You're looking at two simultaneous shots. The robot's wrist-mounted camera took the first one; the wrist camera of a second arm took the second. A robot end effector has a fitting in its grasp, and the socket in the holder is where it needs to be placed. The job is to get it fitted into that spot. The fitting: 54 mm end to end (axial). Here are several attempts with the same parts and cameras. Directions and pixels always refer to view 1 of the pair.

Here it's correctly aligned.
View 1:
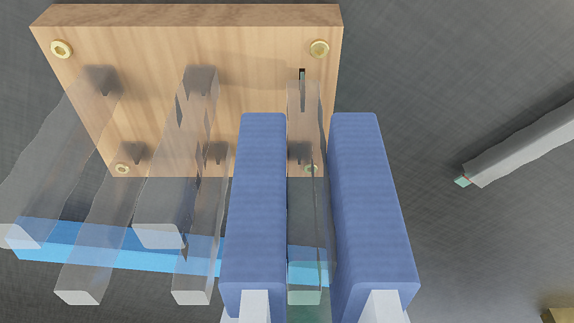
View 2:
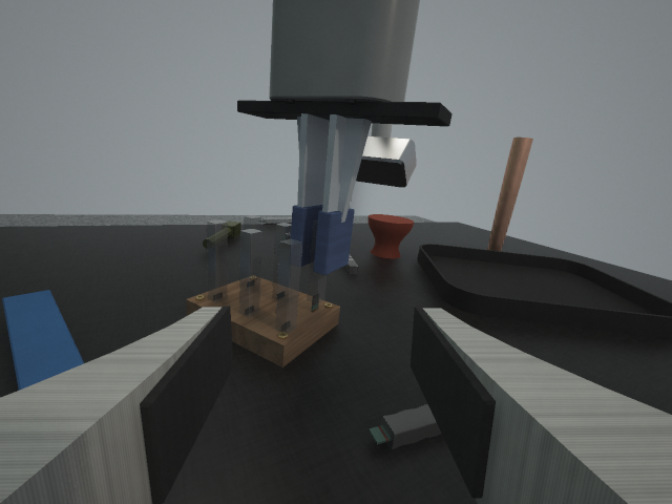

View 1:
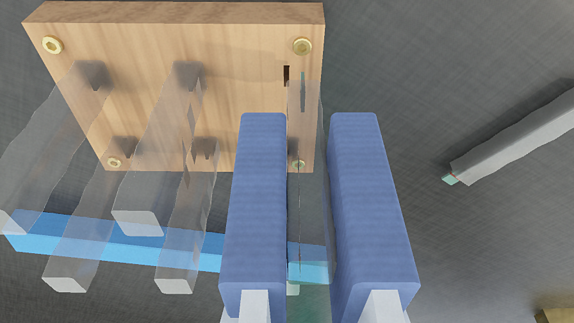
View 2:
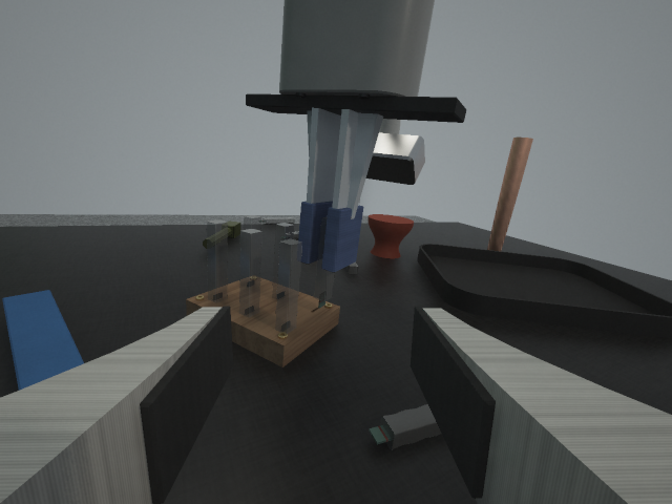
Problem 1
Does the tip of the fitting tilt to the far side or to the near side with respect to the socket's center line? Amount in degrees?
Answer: 0°

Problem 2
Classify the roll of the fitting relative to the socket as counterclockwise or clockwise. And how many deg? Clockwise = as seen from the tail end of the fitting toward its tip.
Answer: 0°

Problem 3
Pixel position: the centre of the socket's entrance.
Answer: [286, 76]

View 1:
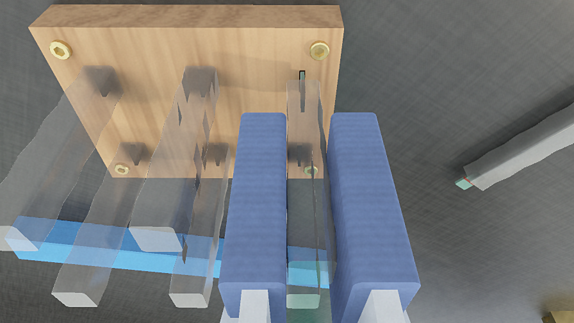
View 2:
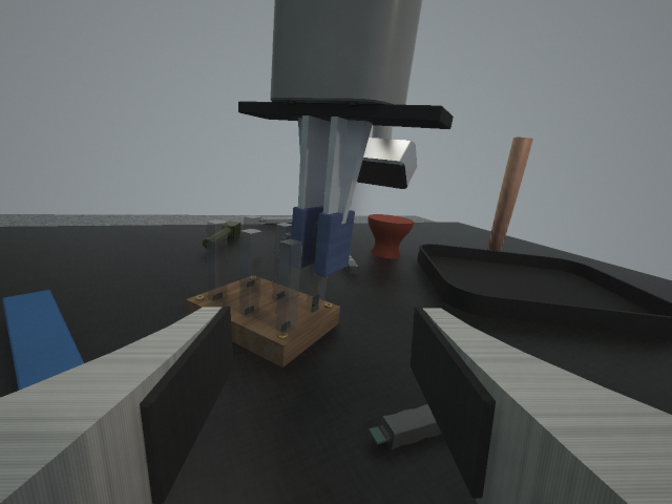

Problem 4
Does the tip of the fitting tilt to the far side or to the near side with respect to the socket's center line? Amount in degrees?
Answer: 0°

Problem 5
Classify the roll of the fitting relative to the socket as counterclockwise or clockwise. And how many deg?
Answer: 0°

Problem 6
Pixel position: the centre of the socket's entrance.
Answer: [301, 81]

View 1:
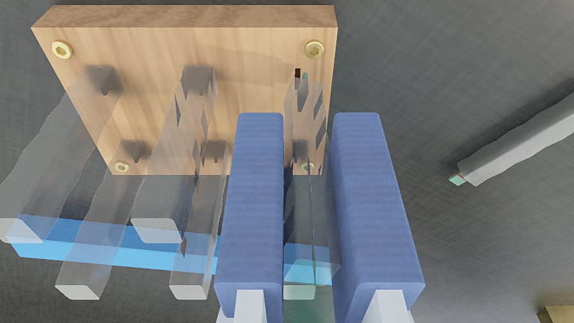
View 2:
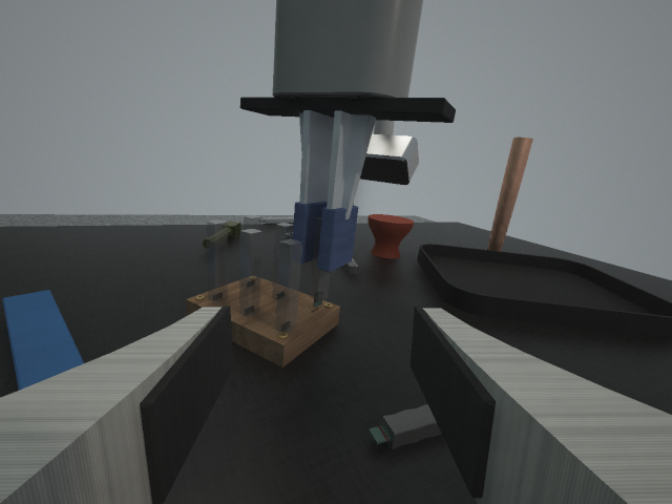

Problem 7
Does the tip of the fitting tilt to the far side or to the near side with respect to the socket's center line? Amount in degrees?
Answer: 0°

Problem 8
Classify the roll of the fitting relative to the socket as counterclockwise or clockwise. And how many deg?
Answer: Clockwise, 16°

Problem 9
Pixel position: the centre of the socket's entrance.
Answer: [297, 79]

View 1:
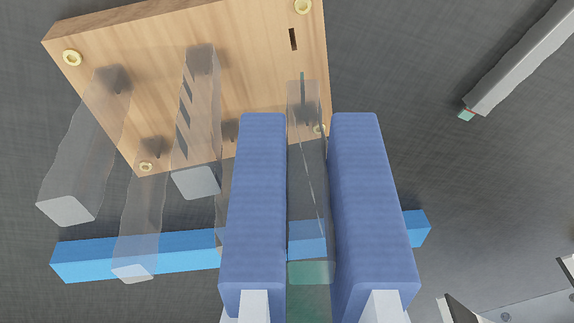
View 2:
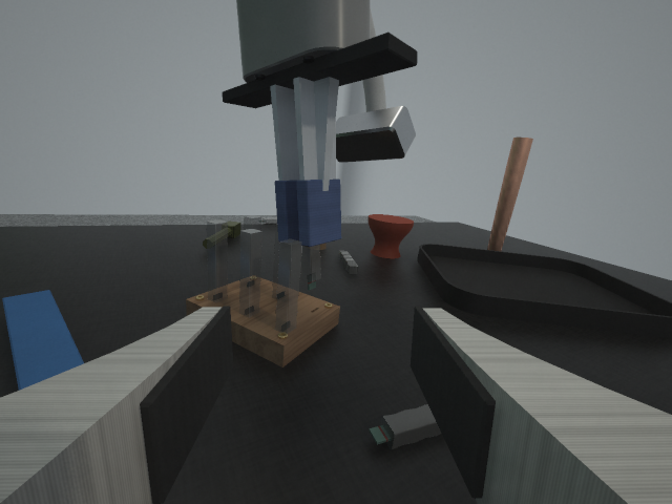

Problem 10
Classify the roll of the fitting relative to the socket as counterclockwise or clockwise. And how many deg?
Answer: Clockwise, 6°

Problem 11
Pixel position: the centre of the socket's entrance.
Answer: [292, 39]

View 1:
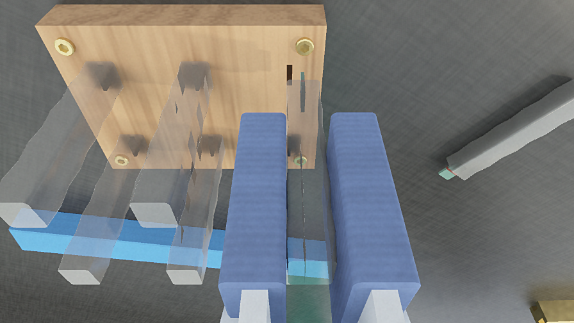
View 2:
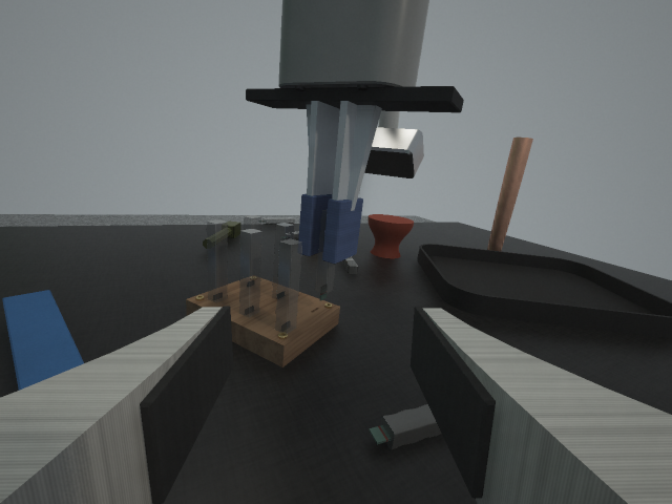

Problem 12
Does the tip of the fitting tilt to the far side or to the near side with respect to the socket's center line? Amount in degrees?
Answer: 0°

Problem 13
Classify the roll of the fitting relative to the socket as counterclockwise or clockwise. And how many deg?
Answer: 0°

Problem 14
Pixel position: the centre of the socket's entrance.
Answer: [289, 75]
